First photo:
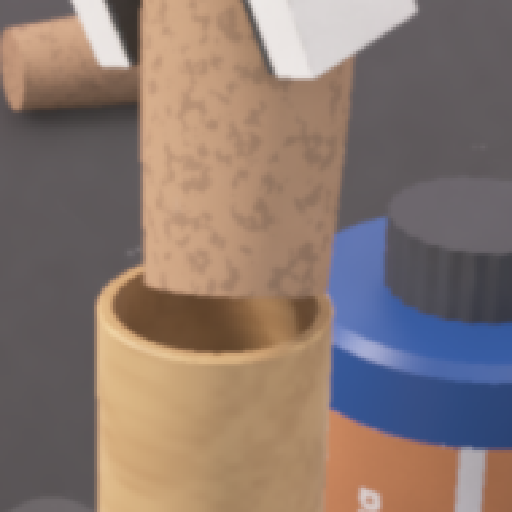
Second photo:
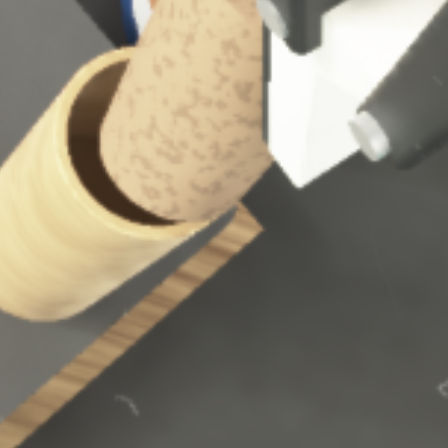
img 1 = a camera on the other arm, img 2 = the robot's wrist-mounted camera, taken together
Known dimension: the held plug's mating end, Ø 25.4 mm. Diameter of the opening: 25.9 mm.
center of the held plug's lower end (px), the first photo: [236, 286]
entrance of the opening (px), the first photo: [215, 304]
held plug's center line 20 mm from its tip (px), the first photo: [244, 123]
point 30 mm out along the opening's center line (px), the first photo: [220, 79]
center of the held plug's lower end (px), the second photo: [174, 156]
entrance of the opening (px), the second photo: [152, 140]
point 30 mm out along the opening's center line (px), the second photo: [219, 78]
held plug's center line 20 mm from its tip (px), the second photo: [226, 73]
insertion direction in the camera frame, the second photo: [-0.35, 0.26, 0.90]
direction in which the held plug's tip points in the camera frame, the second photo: [-0.39, 0.56, 0.73]
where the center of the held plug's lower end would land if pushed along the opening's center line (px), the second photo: [165, 163]
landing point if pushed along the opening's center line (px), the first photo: [235, 315]
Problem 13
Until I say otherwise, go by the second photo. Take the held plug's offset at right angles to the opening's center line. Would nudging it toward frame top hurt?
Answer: No
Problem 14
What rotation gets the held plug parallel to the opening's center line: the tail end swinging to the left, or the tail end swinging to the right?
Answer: left
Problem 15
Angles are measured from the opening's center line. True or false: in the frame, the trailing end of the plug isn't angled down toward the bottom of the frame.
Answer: True
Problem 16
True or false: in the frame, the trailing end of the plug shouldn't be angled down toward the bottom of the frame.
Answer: False
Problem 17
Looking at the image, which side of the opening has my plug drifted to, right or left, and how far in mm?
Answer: Right, 2.0 mm
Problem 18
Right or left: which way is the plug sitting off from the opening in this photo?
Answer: right
